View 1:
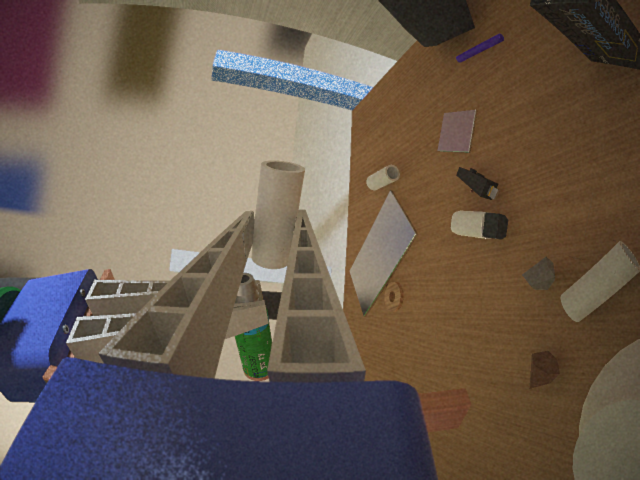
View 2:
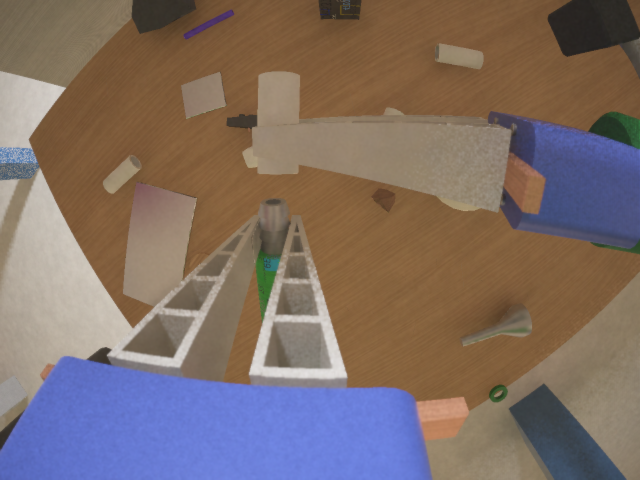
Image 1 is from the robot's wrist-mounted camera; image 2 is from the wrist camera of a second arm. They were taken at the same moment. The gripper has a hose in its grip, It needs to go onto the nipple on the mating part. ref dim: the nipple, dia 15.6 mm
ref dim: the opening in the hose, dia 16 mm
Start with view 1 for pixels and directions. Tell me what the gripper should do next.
Swing the hose's tail end 11.2 degrees left, pivoting on its leading end. Shift the hose 17 mm left. Then slide it straight on.
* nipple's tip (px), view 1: (242, 278)
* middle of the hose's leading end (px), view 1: (270, 259)
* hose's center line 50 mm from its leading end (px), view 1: (283, 166)
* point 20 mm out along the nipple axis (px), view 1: (237, 246)
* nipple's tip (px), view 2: (273, 201)
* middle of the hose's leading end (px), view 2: (277, 173)
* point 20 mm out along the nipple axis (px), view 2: (271, 160)
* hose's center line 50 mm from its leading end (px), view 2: (279, 76)
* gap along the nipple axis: 10 mm
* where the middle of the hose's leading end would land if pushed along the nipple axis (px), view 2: (278, 191)
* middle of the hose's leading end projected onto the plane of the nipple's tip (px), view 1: (272, 274)
